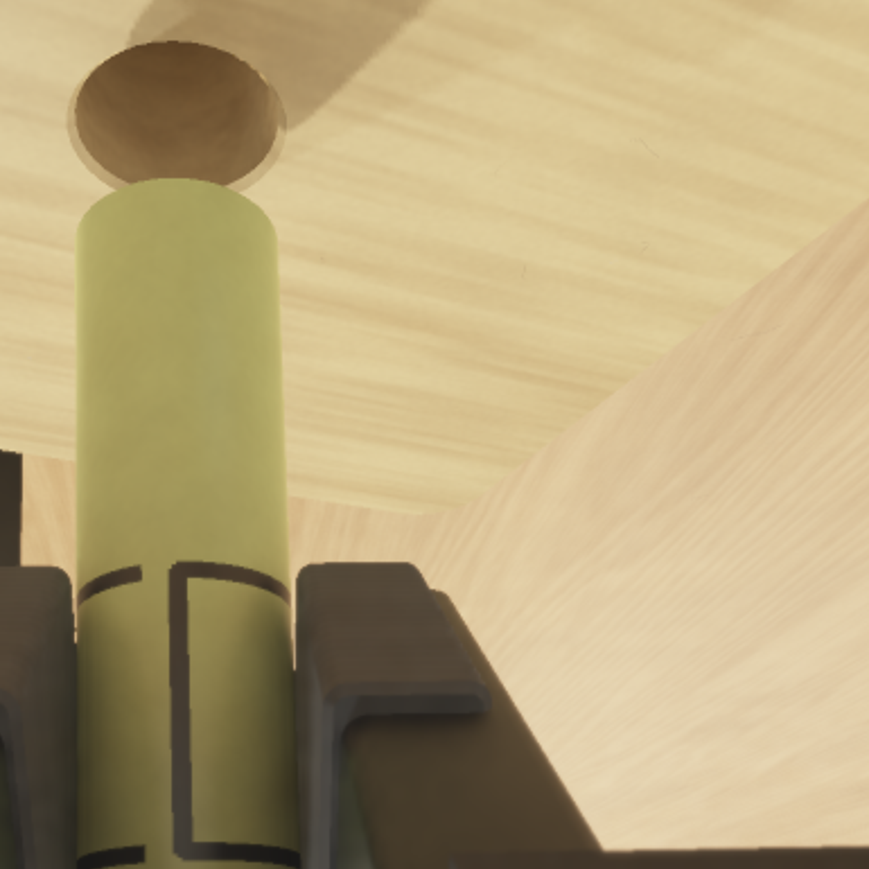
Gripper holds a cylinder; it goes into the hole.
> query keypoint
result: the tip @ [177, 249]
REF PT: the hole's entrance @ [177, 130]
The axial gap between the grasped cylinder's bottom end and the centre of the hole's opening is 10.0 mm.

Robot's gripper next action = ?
It's lined up and straight, so guide it straight in.
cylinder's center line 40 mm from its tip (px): [187, 776]
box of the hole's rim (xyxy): [75, 48, 278, 200]
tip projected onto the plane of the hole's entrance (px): [175, 130]
